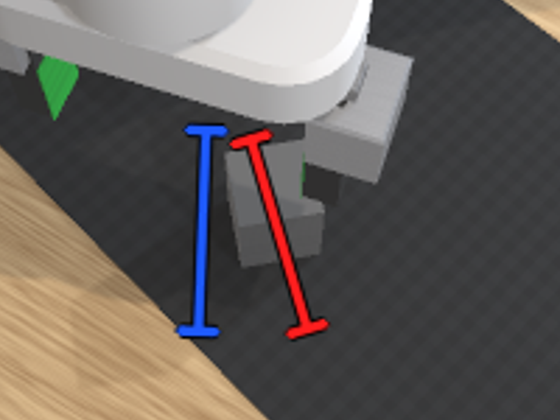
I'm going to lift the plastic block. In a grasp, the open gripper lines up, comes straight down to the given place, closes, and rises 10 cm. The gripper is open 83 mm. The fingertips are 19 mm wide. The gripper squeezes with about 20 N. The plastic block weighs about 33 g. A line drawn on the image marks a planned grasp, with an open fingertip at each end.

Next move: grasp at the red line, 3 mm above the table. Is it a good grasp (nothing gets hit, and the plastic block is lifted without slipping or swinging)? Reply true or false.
true
